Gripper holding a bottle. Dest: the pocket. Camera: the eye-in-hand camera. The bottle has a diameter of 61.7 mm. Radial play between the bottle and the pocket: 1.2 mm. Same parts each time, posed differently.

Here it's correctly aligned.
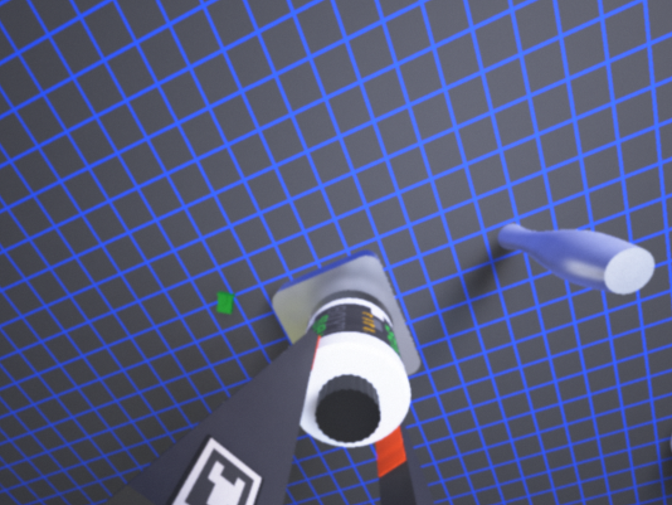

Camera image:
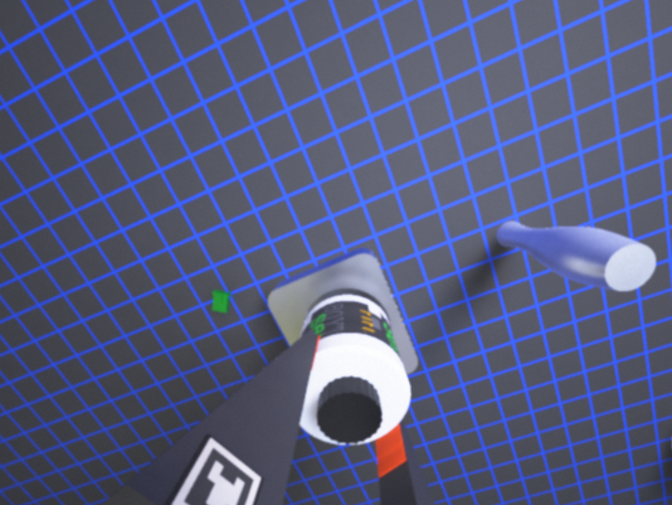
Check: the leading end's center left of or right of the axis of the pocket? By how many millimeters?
0.1 mm left

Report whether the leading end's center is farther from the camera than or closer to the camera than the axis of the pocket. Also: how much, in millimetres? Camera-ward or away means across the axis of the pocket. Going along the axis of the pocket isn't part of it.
1.0 mm closer

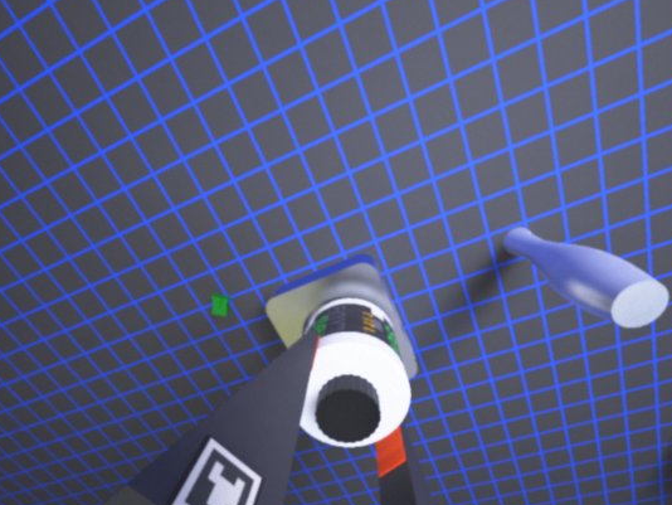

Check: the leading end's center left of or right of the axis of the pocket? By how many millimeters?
3.1 mm right

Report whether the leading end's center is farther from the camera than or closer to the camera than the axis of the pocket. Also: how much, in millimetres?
3.2 mm closer

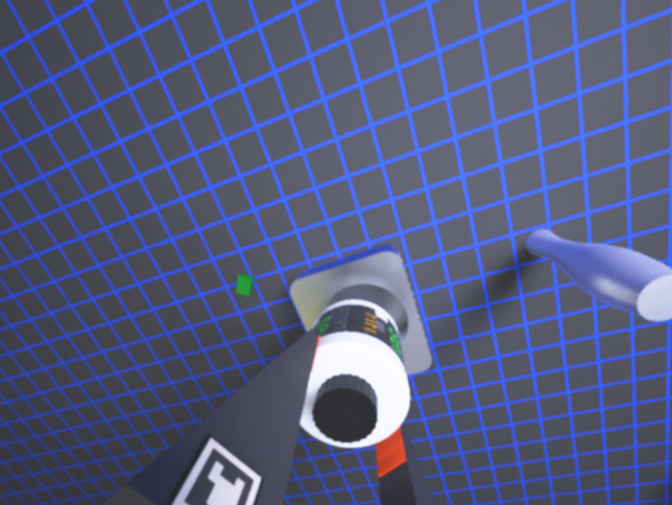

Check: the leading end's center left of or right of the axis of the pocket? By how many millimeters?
5.6 mm left

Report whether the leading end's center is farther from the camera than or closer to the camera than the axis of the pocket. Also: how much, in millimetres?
5.1 mm farther

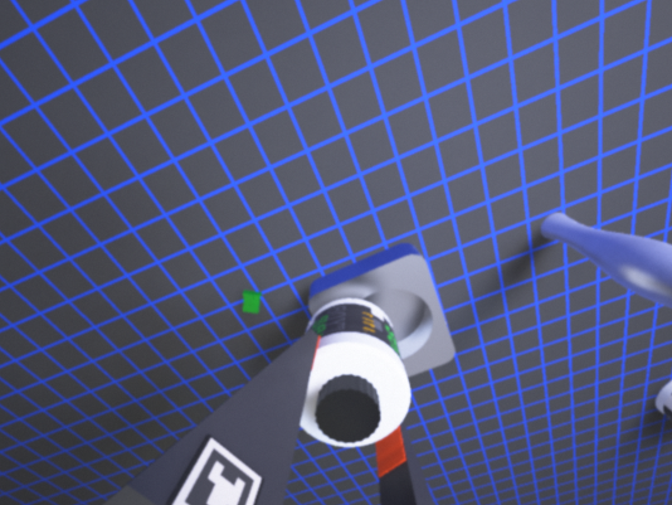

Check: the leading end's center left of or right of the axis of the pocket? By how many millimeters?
28.9 mm left
